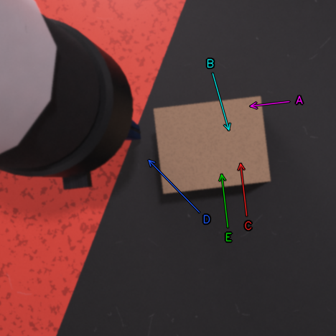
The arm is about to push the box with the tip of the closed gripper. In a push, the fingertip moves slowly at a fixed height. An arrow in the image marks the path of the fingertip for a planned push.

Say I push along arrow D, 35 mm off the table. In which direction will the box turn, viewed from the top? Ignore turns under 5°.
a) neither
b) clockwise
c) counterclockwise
b
